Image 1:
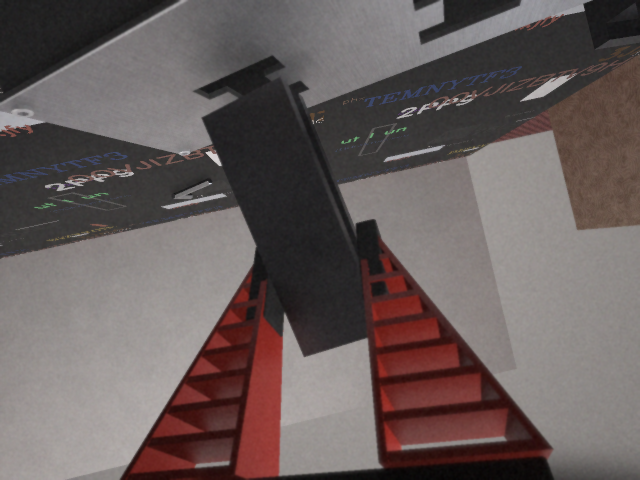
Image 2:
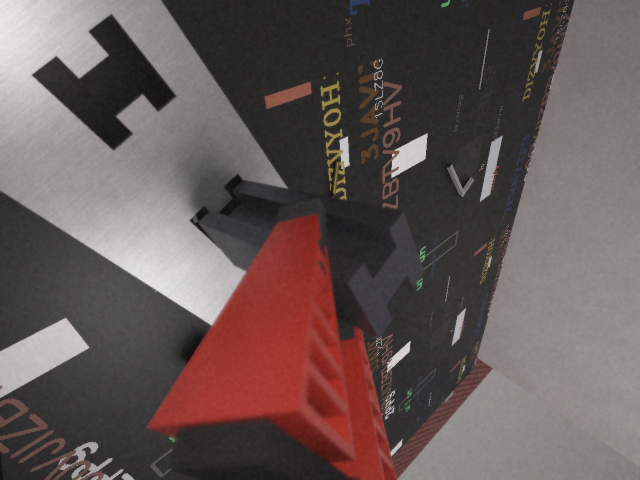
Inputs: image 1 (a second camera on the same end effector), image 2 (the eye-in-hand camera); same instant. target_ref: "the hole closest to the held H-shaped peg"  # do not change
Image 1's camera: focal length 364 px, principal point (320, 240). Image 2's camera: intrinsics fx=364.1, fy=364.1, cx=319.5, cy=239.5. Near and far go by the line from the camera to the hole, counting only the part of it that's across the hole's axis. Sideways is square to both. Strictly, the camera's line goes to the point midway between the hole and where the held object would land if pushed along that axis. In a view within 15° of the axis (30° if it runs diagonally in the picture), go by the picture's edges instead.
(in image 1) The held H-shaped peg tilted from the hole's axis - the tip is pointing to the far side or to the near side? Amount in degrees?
Near side, 6°
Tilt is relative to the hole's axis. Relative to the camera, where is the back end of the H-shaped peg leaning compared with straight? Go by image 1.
Away from the camera
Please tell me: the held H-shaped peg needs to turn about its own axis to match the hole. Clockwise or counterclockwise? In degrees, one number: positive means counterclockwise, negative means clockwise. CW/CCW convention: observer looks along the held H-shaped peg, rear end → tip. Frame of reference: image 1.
+7
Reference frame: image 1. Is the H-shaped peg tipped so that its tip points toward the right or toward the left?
Its tip points toward the left.
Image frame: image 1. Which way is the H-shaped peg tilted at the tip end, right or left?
Left
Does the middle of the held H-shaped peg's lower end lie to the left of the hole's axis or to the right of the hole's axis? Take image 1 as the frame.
Left
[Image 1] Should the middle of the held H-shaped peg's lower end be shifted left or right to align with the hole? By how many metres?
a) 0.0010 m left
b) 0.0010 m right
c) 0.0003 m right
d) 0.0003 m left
b
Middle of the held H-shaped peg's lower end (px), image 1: (256, 106)
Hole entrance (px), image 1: (255, 90)
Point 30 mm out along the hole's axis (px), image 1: (272, 166)
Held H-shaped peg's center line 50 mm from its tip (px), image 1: (306, 228)
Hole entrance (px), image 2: (232, 216)
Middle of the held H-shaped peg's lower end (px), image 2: (238, 223)
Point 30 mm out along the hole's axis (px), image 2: (264, 240)
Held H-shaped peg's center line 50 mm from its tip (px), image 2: (304, 246)
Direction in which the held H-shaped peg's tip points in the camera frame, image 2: [-0.69, -0.22, 0.69]
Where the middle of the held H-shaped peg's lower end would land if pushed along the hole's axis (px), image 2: (232, 218)
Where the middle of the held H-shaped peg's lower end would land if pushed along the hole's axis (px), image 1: (252, 90)
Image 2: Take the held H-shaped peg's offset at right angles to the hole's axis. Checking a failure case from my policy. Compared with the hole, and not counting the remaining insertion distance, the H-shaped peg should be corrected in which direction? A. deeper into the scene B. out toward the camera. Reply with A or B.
B
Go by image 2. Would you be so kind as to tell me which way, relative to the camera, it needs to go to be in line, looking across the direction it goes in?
Toward the camera
